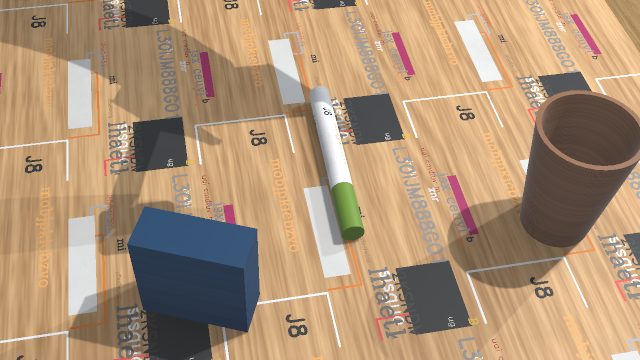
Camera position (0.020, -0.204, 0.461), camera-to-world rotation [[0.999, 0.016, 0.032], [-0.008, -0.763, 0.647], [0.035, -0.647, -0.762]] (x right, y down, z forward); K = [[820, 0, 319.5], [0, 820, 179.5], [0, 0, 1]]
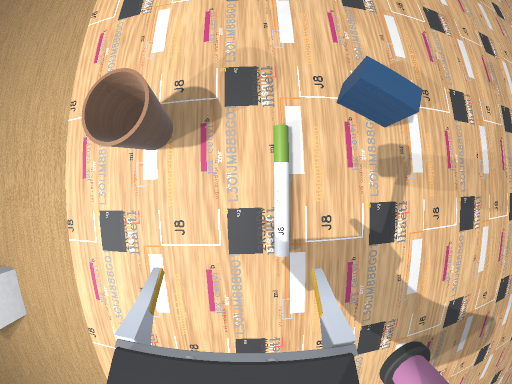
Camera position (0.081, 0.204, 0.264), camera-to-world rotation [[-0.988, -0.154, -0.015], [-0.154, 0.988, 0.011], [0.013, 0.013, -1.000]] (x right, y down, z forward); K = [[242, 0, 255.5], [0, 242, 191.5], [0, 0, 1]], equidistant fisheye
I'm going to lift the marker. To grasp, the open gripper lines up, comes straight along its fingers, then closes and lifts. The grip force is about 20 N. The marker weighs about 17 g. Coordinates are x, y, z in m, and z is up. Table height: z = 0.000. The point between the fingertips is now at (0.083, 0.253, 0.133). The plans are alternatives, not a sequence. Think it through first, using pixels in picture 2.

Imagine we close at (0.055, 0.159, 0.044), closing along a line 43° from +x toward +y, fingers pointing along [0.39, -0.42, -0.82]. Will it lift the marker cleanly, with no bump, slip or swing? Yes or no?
Open fingertips: (248, 170) and (323, 120)
Their height above the table: 0.044 m
Way in: clear.
Between the pads: nothing. They close 0.032 m short of it.
Answer: No

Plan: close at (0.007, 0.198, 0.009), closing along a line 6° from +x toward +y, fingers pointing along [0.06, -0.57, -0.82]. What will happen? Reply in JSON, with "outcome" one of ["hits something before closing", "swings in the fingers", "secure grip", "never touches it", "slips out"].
Open fingertips: (281, 191) and (357, 195)
Their height above the table: 0.009 m
Way in: a finger hits the marker at (281, 198).
Answer: {"outcome": "hits something before closing"}

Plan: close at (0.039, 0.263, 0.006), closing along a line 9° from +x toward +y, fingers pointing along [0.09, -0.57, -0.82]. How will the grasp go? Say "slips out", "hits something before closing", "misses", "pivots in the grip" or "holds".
Open fingertips: (243, 248) and (320, 245)
Their height above the table: 0.006 m
Way in: clear.
The fingers overlap it by 0.013 m from their tips.
Width at the pads: 0.015 m
Once gripped, the pads press on it head-on.
Weight: about 17 g
Center of mass: (281, 190)
The pads can hold that.
Answer: holds

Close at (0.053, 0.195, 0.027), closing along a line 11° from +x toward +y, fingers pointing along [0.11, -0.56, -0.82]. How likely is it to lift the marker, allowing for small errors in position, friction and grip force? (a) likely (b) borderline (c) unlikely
Open fingertips: (238, 185) and (325, 182)
Their height above the table: 0.027 m
Way in: clear.
Between the pads: nothing. They close 0.012 m short of it.
Answer: c

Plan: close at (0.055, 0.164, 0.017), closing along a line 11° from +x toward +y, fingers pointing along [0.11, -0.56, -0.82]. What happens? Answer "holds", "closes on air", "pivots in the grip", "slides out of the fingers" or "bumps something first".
Open fingertips: (241, 156) and (323, 153)
Their height above the table: 0.017 m
Way in: clear.
The fingers overlap it by 0.001 m from their tips.
They meet a corner or a slope.
That's too steep for friction to hold.
Answer: slides out of the fingers

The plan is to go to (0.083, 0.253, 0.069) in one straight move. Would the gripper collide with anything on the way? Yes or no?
Path of the gripper's tip: (236, 272) to (241, 246)
Height above the table: 0.133 m to 0.069 m
Nothing is in the way.
Answer: No

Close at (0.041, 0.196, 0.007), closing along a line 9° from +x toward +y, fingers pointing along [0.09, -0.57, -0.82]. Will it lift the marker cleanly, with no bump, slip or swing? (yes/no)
Open fingertips: (249, 187) and (329, 187)
Their height above the table: 0.007 m
Way in: clear.
The fingers overlap it by 0.013 m from their tips.
Width at the pads: 0.015 m
Once gripped, the pads press on it head-on.
Weight: about 17 g
Center of mass: (281, 190)
The pads can hold that.
Answer: yes
